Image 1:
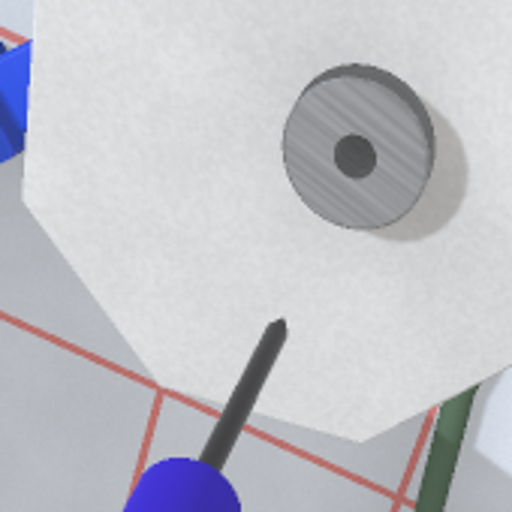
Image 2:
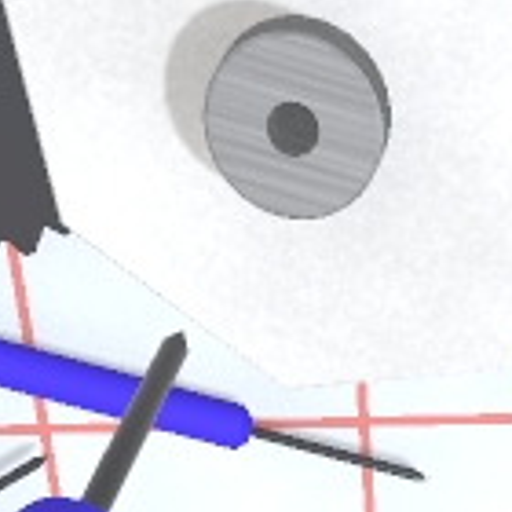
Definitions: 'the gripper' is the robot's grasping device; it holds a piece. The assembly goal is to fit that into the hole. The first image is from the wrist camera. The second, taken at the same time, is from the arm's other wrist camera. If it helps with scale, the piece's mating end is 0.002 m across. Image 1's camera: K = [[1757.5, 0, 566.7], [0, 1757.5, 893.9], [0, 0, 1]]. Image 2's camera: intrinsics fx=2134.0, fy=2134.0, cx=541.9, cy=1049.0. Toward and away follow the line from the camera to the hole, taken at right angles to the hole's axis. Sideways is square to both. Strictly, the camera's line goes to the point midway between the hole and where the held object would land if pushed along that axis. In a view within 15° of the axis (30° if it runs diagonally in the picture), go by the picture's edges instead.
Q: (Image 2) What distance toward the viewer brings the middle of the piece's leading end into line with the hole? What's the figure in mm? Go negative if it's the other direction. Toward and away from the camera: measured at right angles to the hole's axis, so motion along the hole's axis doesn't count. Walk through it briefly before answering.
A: Image 2: tip at [182, 332], hole at [292, 129]
Image 1: tip at [283, 319], hole at [355, 156]
Let g be the gap along the axis, d the offset away from image 2's camera, and s the offset to the right in image 2
s ≈ -0.4 mm
In image 2 it looks 16.3 mm out along the axis: 0.34 g + 0.94 d = 16.3
In image 1 it looks 15.2 mm out along the axis: 0.35 g - 0.86 d - 0.36 s = 15.2
Solving: g = 45.3 mm, d = 0.9 mm
Answer: 0.9
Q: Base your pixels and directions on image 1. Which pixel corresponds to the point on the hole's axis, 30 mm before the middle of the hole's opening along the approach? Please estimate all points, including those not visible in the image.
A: [303, 259]
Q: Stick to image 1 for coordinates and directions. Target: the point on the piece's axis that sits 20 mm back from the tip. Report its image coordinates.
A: [233, 417]
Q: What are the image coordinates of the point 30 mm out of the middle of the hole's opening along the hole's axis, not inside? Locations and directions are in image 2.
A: [230, 251]
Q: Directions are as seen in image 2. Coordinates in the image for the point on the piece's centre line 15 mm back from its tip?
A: [138, 418]
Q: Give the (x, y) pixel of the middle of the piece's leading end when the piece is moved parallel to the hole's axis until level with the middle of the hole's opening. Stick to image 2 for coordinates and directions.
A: [283, 136]
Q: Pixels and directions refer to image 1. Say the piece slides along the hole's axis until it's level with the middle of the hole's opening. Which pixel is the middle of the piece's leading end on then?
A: [364, 155]
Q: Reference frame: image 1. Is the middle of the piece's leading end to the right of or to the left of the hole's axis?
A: right
